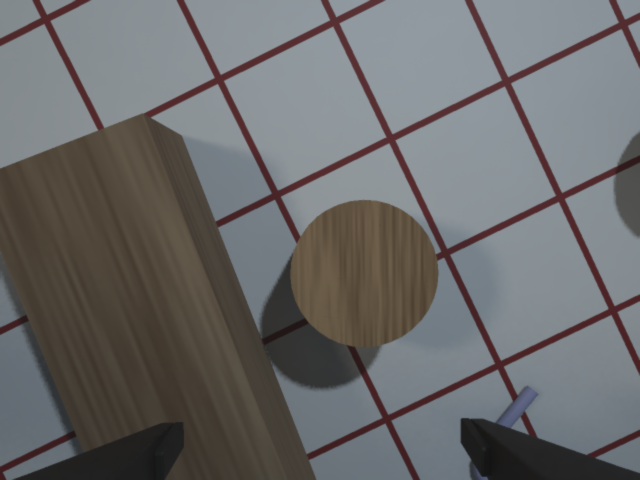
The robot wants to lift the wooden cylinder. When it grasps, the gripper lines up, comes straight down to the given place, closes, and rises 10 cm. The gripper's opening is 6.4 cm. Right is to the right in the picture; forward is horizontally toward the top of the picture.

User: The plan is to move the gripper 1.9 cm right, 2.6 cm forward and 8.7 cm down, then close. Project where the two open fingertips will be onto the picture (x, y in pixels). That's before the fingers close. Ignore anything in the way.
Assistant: (288, 276) and (450, 274)

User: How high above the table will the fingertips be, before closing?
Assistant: 2.4 cm

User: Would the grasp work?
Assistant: Yes.

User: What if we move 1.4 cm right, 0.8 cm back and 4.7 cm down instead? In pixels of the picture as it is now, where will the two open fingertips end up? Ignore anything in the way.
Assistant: (264, 396) and (463, 394)

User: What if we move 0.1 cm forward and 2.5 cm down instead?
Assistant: (206, 393) and (436, 390)

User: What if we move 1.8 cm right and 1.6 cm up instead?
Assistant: (254, 465) and (570, 461)

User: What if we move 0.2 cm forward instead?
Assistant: (184, 424) and (460, 420)

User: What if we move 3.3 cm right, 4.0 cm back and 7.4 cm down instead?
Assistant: (323, 456) and (493, 453)

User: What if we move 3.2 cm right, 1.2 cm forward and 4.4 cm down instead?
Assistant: (321, 338) and (524, 336)
